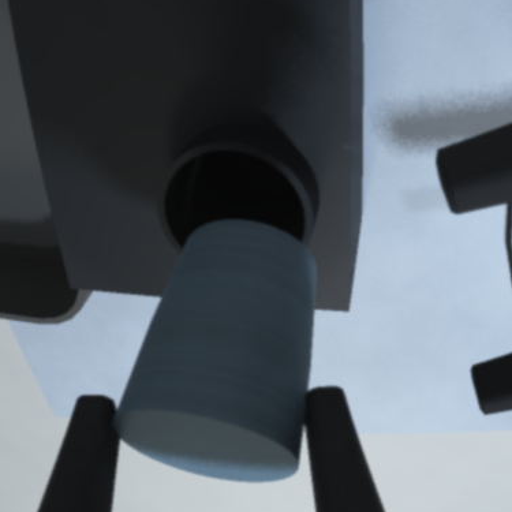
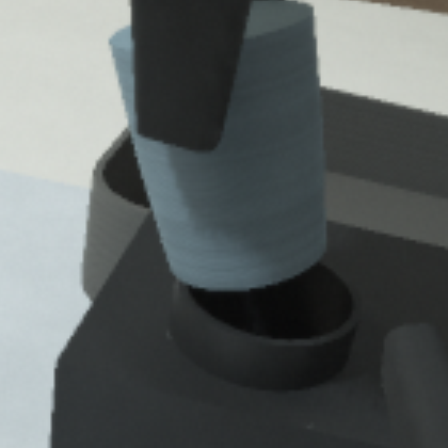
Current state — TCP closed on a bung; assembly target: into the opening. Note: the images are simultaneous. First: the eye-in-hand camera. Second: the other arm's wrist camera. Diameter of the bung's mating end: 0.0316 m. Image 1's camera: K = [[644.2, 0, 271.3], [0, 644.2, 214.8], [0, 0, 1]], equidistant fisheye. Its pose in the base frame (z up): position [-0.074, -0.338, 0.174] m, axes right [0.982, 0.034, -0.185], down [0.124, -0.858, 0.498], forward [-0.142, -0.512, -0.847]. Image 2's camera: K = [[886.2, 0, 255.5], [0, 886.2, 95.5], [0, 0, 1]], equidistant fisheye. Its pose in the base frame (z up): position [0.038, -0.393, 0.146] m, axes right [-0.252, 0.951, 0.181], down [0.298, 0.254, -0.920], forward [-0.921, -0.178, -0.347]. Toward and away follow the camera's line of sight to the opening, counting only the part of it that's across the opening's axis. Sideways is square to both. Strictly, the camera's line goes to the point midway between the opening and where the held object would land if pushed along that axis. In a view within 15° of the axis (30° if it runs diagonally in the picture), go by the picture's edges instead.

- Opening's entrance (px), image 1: (233, 216)
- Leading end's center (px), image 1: (250, 263)
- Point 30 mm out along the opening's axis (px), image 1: (194, 300)
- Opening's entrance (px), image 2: (270, 288)
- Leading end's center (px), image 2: (247, 251)
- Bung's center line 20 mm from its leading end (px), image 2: (230, 145)
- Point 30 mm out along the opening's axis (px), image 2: (303, 143)
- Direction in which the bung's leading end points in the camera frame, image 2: [0.14, 0.95, 0.28]
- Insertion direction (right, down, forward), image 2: [-0.18, 0.92, 0.35]
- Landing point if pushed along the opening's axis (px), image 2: (237, 297)
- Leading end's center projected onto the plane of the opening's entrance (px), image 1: (260, 238)
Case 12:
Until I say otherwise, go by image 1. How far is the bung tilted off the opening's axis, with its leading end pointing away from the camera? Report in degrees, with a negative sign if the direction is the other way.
-18
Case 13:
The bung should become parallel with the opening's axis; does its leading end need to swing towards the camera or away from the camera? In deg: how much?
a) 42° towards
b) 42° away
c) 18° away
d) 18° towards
c
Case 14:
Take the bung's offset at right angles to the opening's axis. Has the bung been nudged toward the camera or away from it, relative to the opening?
Away from it
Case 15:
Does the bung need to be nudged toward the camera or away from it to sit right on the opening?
Toward it
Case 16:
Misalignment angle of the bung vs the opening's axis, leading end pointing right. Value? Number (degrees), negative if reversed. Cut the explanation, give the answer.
-6
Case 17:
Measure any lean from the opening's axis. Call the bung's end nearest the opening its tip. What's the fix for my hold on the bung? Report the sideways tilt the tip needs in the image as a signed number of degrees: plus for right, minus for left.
6°
